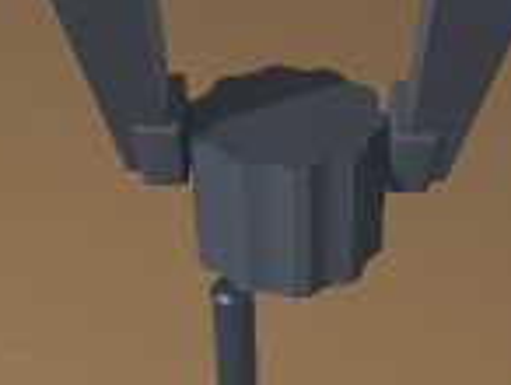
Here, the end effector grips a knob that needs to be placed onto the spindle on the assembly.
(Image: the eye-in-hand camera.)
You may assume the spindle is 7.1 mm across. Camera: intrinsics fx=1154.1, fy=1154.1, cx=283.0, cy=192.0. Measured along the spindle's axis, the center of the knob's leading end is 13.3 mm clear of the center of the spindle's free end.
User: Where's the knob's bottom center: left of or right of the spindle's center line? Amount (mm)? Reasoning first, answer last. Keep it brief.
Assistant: Bottom at [288, 238], spindle at [232, 285]
Gap along the axis ≈ 13.3 mm
Pushed straight on, it lands at [289, 302]
Its miss has a component of 56.6 px right
Scale that way ≈ 6.29 px/mm
Offset = 56.6 / 6.29 = 9.0 mm
Final answer: right, 9.0 mm
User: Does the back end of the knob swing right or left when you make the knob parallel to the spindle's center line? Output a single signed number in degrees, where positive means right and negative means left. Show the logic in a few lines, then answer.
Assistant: Bottom at [288, 238]
20 mm back along its center line: [286, 124]
If it were straight, that would be at [286, 129]
The difference has a component of 0.4 px right
At about 7.13 px/mm, that's 0.4 / 7.13 = 0.1 mm
Its back end leans asin(0.1 / 20) = 0° that way
Final answer: 0
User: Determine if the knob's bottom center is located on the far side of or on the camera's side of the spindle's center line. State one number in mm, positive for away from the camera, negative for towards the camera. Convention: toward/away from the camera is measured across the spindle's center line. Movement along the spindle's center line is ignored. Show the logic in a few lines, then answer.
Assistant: Bottom at [288, 238], spindle at [232, 285]
Gap along the axis ≈ 13.3 mm
Pushed straight on, it lands at [289, 302]
Its miss has a component of 19.5 px towards the camera
Scale that way ≈ 4.31 px/mm
Offset = 19.5 / 4.31 = 4.5 mm
Final answer: -4.5
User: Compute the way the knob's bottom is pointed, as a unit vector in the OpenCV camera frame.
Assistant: [0.01, 0.82, 0.57]
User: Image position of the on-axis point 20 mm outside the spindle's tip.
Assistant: [226, 186]
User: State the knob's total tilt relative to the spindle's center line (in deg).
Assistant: 3°
